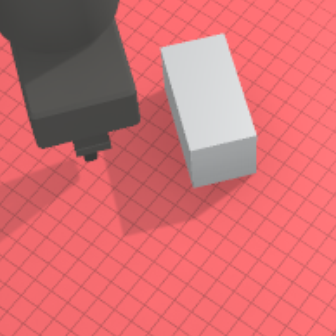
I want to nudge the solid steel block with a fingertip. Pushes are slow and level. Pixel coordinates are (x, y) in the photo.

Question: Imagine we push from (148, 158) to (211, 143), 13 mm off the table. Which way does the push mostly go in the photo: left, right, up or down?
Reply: right

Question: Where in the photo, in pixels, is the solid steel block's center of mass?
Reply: (208, 110)

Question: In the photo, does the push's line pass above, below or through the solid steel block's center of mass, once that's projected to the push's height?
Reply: Below it

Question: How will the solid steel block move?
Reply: It slides, and turns counterclockwise by about 20° (seen from above).
